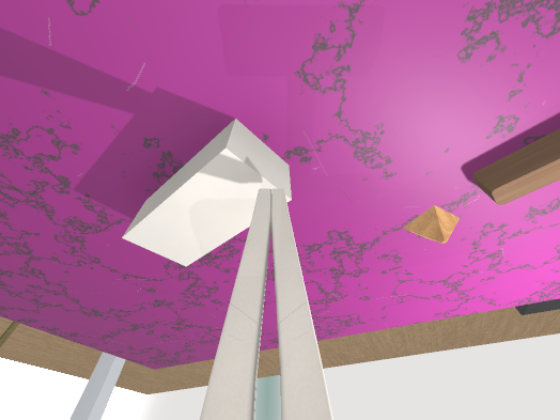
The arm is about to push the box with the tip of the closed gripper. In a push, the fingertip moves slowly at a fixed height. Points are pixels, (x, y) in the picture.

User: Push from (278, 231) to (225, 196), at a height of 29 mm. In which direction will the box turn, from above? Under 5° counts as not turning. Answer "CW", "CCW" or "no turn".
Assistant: CCW
